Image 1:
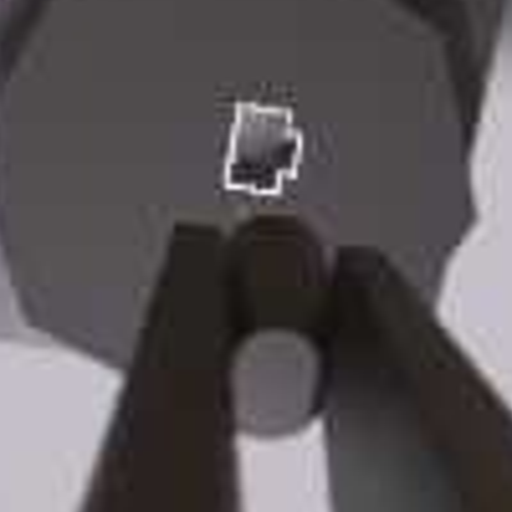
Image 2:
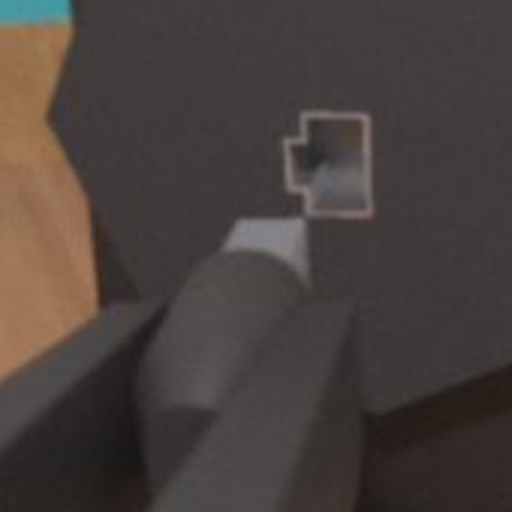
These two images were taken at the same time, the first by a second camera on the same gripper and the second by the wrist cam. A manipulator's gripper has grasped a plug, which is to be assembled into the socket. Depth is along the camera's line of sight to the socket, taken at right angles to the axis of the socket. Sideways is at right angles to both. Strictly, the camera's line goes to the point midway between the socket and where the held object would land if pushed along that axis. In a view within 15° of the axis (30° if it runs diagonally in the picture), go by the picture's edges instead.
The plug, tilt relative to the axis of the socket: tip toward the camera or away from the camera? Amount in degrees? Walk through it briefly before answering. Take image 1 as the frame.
If it were straight, the plug would be seen about 20° from end-on
It's seen about 17° from end-on
Its back end leans 20 - 17 = 3° toward the camera, so its tip points away from the camera
Answer: away, 3°
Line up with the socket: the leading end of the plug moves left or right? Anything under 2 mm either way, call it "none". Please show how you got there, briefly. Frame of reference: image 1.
Tip at (265, 246), socket at (258, 149)
Gap along the axis ≈ 42.7 mm
Pushed straight in, it lands at (256, 150)
Its miss has a component of 1.8 px left
Scale that way ≈ 6.52 px/mm
Offset = 1.8 / 6.52 = 0.3 mm
Answer: none
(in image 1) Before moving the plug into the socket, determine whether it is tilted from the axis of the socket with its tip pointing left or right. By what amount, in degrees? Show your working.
Tip at (265, 246)
30 mm back along its center line: (271, 340)
If it were straight, that would be at (276, 354)
The difference has a component of 4.0 px left
At about 10.46 px/mm, that's 4.0 / 10.46 = 0.4 mm
Its back end leans asin(0.4 / 30) = 1° that way, so its tip points right
Answer: right, 1°
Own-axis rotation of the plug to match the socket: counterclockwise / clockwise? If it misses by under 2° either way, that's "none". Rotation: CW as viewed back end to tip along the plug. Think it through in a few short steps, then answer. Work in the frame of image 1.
Across its tip, its midline runs from (229, 241) to (302, 251)
Matched to the socket, that would run from (229, 240) to (302, 252)
So it's rolled about 0°
Answer: none
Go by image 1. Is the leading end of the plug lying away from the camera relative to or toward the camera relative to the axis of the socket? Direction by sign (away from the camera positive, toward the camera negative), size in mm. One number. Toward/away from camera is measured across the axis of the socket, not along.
0.2
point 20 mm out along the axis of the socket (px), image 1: (262, 188)
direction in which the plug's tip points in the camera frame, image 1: [-0.01, -0.28, 0.96]
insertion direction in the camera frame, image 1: [-0.03, -0.33, 0.95]
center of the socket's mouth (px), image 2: (336, 165)
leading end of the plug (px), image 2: (276, 272)
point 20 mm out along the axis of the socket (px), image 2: (311, 210)
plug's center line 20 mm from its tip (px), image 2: (241, 354)
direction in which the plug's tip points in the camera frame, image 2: [-0.03, -0.34, 0.94]
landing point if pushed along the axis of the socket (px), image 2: (338, 163)
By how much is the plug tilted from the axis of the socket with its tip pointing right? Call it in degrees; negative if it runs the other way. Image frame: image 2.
-3
